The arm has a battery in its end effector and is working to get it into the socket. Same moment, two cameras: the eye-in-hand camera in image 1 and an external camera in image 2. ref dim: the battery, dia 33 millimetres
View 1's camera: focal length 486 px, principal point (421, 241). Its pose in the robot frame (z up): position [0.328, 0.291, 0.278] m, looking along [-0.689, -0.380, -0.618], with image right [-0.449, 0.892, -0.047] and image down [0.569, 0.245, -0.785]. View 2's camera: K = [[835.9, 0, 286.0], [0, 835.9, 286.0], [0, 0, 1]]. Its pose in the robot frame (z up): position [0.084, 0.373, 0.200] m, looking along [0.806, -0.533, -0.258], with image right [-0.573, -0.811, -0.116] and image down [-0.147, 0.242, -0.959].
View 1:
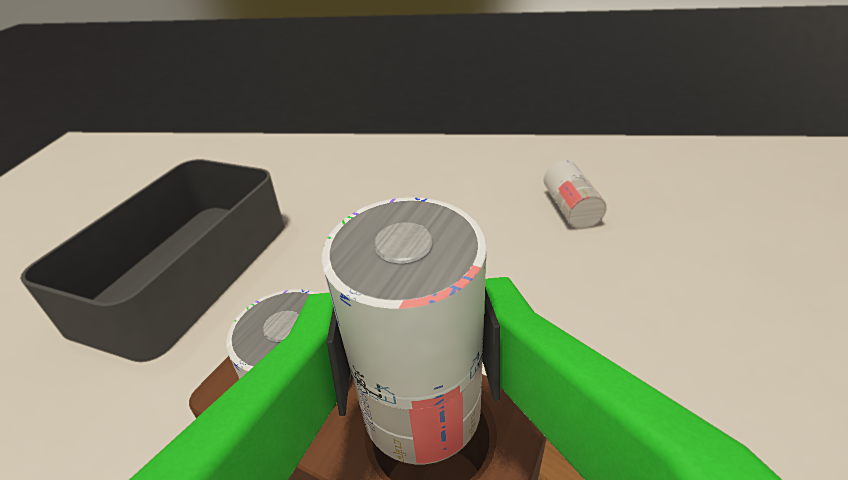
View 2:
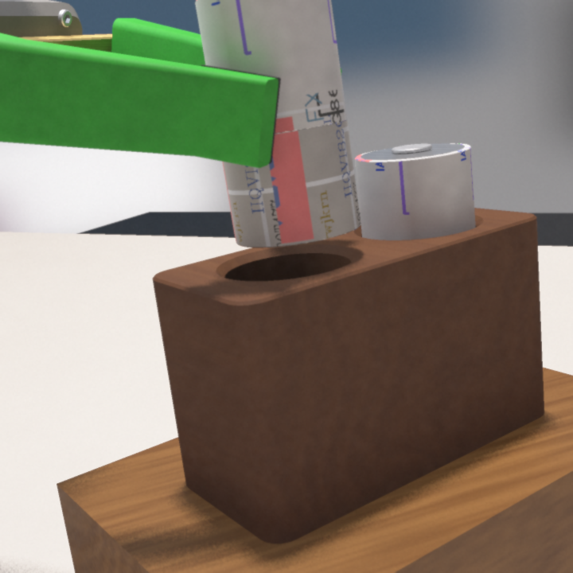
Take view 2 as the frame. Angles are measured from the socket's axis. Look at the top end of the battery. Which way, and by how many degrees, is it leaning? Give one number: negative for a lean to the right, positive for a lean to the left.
+2°
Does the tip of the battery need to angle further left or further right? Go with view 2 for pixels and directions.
Further left
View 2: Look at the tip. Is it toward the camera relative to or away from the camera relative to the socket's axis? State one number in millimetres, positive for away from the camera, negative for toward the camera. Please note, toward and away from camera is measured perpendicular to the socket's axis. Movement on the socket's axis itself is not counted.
0.3
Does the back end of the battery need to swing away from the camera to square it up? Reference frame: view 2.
No
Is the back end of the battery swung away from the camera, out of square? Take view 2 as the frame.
Yes
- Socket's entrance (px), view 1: (430, 430)
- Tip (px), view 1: (421, 406)
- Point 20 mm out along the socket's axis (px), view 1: (427, 388)
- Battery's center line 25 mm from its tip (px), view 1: (415, 353)
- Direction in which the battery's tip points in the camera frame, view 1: [0.06, 0.75, 0.65]
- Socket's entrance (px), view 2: (286, 261)
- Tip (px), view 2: (298, 233)
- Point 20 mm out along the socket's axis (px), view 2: (277, 186)
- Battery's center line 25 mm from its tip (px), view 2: (284, 138)
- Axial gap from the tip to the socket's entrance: 6.9 mm
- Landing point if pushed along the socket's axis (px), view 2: (301, 259)
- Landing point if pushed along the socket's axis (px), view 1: (422, 420)
